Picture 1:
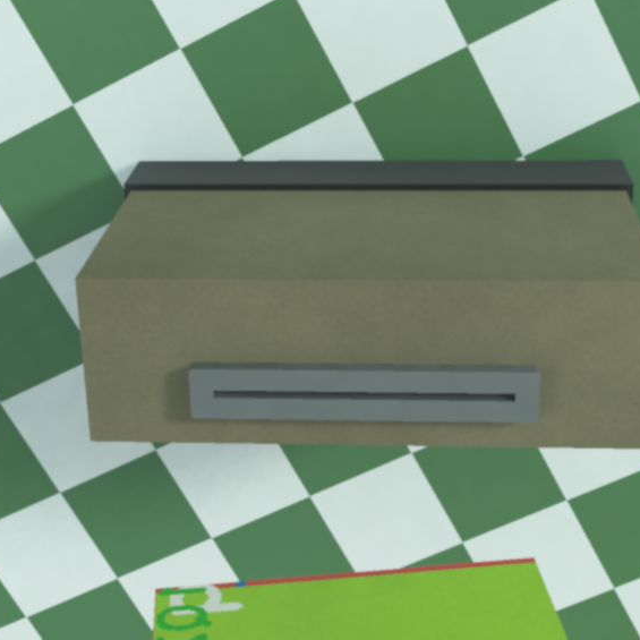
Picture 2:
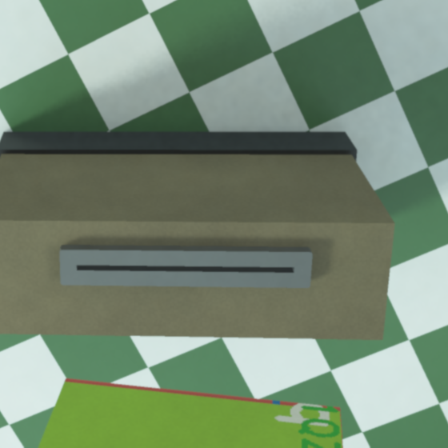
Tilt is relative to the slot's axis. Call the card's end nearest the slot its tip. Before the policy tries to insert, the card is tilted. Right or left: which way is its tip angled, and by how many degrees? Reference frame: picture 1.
Left, 9 degrees
